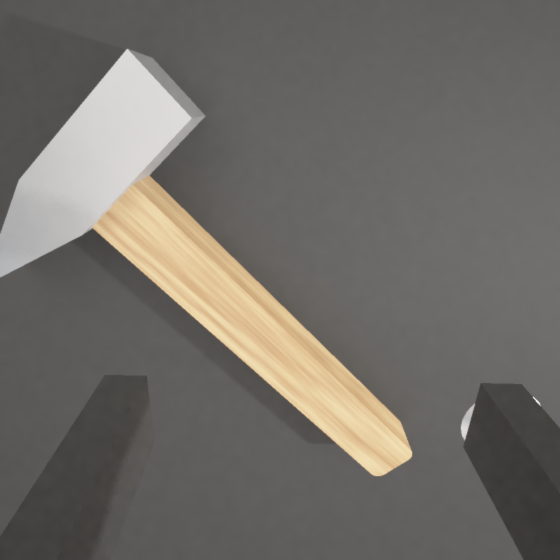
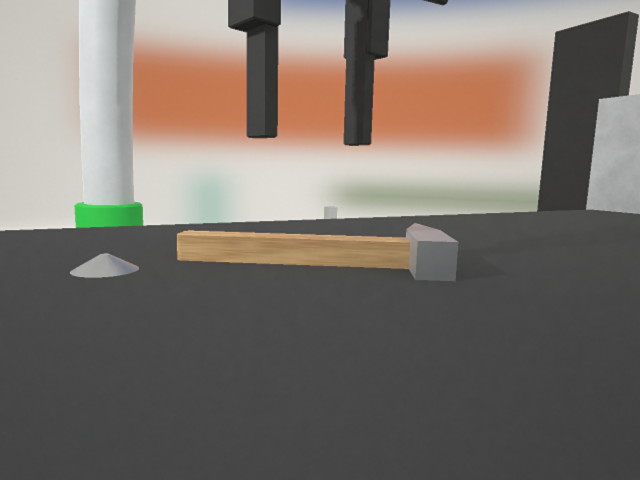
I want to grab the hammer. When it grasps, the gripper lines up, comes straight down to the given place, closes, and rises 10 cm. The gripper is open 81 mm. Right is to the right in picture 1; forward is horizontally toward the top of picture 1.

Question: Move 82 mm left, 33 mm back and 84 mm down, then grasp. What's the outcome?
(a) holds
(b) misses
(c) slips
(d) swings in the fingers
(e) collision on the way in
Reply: e
